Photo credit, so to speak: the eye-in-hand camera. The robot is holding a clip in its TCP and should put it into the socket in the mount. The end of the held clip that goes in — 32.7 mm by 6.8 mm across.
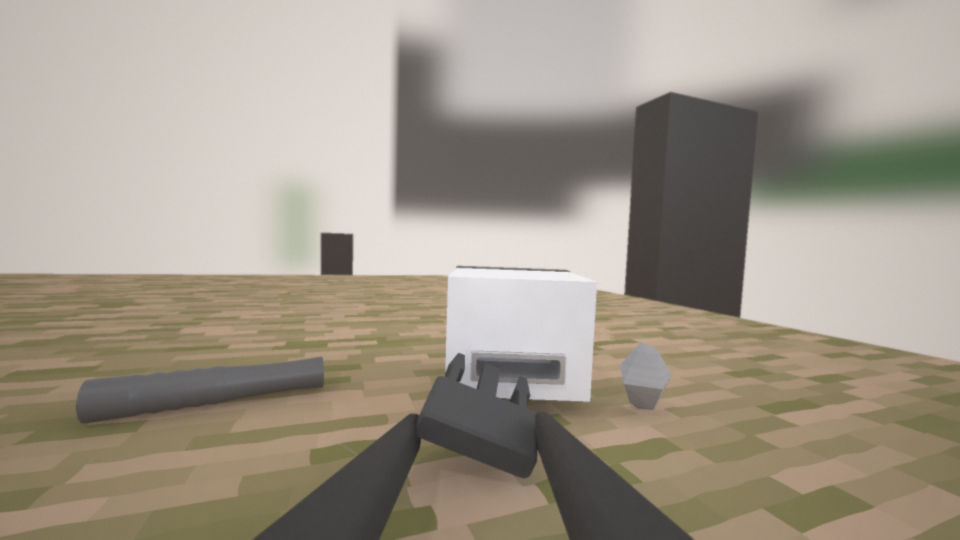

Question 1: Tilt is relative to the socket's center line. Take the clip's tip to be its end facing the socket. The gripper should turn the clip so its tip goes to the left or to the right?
So the tip goes to the left.
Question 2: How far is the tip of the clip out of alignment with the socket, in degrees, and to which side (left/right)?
8 degrees, right
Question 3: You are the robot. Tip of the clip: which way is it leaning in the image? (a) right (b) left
a
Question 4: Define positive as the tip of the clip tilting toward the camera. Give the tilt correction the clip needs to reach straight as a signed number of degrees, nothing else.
-9
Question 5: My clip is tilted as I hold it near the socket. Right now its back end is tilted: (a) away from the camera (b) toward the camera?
a
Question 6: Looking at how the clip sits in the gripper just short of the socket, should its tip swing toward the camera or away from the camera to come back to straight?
Its tip should swing 9° away from the camera.
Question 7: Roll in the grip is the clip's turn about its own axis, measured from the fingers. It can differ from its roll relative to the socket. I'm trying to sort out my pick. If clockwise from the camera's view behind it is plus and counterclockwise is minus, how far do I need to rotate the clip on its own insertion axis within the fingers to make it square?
-21°
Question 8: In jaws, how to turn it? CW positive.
-21°
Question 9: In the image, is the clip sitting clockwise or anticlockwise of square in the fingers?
clockwise
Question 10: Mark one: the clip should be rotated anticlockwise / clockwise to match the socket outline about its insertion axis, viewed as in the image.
anticlockwise
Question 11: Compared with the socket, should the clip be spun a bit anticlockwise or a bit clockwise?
anticlockwise
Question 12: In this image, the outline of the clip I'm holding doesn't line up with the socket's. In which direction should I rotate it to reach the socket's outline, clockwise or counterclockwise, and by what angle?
Counterclockwise, 18°.
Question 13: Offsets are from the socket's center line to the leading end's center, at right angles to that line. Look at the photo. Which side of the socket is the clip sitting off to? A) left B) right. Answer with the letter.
A
